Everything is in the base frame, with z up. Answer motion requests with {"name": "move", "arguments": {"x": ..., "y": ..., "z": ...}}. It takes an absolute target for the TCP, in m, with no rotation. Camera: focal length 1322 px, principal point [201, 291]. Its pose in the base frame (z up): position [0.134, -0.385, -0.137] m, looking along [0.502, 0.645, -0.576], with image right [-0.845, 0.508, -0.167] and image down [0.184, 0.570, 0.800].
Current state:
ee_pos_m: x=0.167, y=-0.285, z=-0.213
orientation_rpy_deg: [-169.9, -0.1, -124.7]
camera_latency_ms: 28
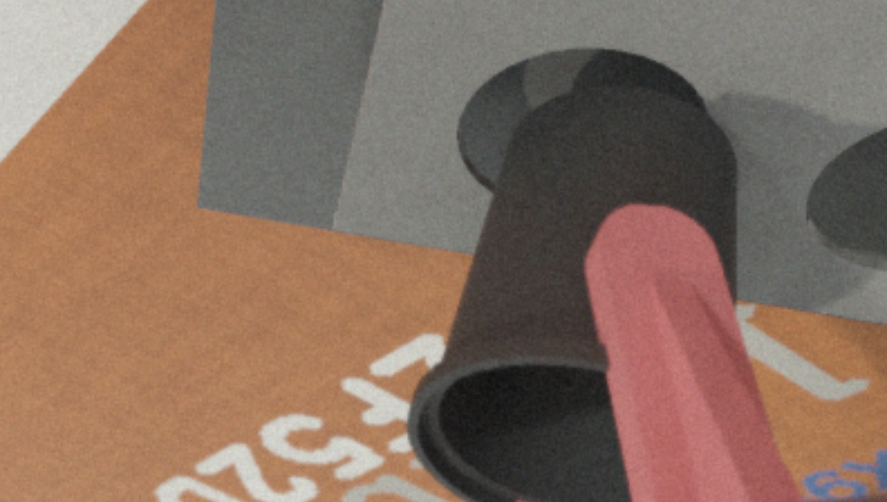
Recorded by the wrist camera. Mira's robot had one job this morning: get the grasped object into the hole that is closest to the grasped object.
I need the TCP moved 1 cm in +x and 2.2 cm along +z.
{"name": "move", "arguments": {"x": 0.177, "y": -0.285, "z": -0.191}}

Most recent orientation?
[-169.9, -0.1, -124.7]

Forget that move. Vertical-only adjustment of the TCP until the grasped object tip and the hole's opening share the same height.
{"name": "move", "arguments": {"x": 0.167, "y": -0.285, "z": -0.215}}
